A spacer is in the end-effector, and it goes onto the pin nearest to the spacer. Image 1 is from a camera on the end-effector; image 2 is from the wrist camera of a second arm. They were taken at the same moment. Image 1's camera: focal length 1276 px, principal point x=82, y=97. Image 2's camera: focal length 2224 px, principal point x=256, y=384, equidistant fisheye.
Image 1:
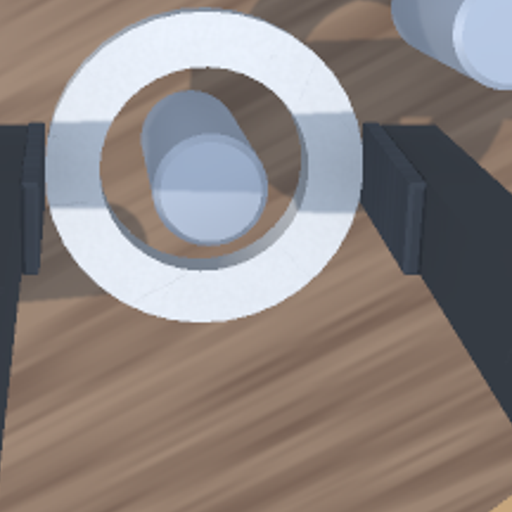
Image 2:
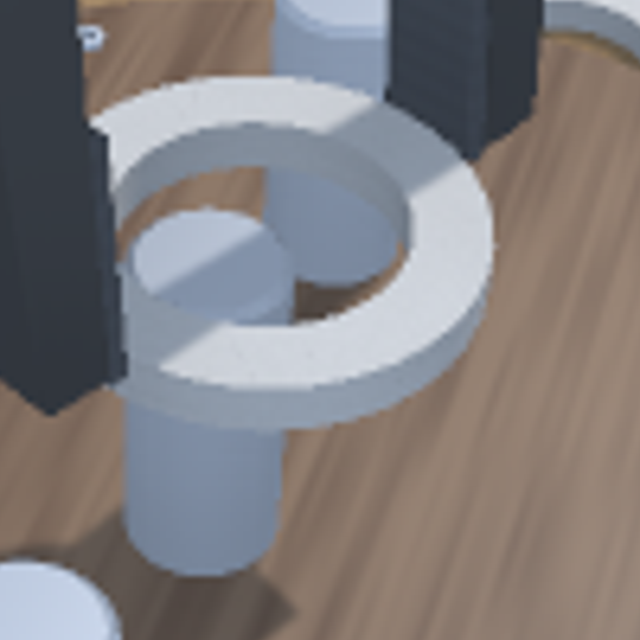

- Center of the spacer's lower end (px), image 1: x=200, y=161
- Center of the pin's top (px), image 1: x=210, y=192
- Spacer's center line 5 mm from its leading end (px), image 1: x=203, y=169
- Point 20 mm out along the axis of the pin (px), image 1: x=227, y=234
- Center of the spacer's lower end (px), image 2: x=258, y=264
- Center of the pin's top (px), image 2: x=209, y=259
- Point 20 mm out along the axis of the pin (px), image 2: x=214, y=80
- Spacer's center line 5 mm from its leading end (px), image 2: x=260, y=221
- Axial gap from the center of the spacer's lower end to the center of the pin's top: 1.5 mm
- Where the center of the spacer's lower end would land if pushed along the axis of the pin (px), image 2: x=258, y=277
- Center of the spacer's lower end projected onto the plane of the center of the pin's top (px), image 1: x=199, y=158

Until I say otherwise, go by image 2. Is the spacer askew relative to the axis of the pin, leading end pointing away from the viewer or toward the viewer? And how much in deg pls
0 degrees

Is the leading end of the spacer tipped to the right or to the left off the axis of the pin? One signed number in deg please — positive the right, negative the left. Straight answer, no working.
0

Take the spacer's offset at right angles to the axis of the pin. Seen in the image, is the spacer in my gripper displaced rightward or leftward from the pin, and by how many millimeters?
Rightward, 4.3 mm

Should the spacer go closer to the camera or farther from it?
Farther

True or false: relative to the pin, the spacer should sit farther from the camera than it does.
True

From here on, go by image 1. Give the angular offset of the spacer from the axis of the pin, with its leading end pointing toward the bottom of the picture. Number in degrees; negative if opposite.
0
